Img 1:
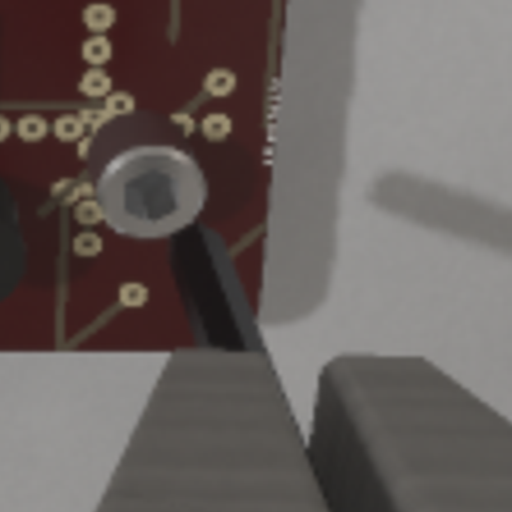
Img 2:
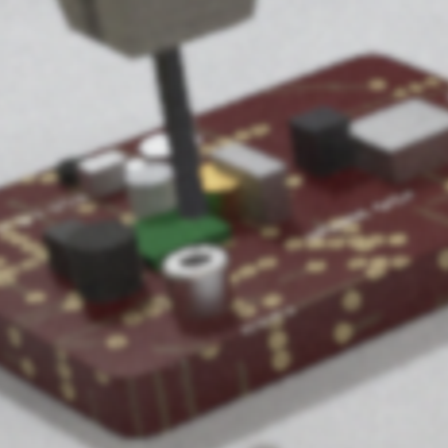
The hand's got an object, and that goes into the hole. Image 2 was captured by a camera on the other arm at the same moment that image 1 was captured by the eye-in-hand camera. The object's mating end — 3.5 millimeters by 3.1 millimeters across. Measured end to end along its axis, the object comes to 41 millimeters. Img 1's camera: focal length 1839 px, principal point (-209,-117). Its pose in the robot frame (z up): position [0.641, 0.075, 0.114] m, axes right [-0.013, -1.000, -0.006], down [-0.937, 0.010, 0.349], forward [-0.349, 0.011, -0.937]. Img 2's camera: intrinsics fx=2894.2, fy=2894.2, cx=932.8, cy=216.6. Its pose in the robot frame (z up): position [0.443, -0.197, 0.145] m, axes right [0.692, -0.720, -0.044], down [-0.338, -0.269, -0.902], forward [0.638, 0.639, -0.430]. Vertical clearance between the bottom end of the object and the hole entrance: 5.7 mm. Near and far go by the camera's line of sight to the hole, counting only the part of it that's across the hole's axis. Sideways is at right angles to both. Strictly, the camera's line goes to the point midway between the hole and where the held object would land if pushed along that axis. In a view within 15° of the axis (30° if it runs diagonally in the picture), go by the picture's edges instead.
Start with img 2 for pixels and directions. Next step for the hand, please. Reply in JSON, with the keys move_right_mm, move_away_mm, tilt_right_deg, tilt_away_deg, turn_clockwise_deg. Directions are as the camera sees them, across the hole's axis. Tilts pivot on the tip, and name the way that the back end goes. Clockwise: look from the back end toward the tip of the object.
{"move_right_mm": -0.7, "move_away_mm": 1.3, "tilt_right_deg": 0, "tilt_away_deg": 0, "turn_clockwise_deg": -3}
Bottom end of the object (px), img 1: (193,245)
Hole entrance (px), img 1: (151,196)
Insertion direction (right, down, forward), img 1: [0.01, -0.35, 0.94]
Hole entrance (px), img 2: (195,260)
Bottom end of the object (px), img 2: (194,215)
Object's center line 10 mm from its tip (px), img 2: (179,127)
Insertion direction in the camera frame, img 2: [0.04, 0.90, 0.43]
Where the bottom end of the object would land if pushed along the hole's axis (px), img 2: (202,264)
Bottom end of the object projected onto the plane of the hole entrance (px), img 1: (175,196)
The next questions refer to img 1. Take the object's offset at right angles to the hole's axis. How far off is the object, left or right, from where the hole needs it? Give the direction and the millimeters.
1.4 mm right
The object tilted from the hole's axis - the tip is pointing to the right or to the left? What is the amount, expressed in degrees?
0 deg
